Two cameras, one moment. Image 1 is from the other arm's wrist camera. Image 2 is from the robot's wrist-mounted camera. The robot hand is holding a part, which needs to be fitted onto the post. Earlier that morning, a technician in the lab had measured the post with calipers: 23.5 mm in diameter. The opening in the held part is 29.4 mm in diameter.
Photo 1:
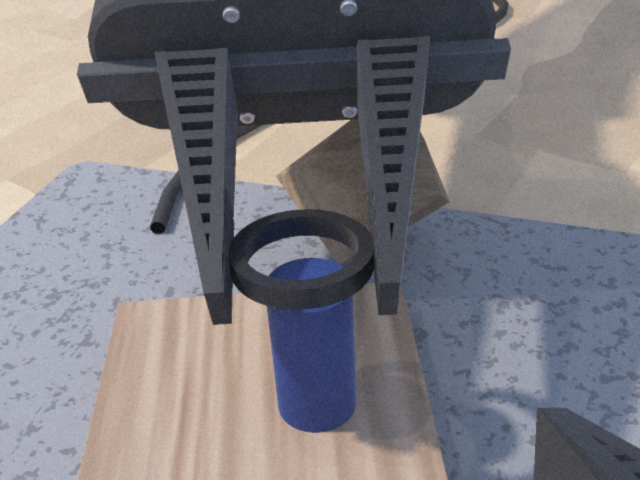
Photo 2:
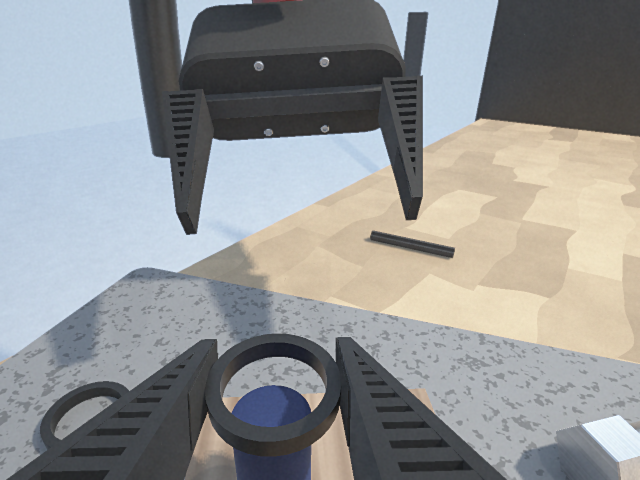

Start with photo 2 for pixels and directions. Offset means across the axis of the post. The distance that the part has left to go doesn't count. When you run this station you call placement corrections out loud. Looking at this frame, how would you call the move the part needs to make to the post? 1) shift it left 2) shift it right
1
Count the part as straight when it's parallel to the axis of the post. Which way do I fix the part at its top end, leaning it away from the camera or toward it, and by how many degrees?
Away from the camera, 2°
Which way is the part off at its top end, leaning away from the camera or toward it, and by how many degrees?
Toward the camera, 2°
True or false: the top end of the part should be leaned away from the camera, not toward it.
True
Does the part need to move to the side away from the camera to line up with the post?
No
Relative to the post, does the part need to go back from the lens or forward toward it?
Forward toward the lens, 1.3 mm.
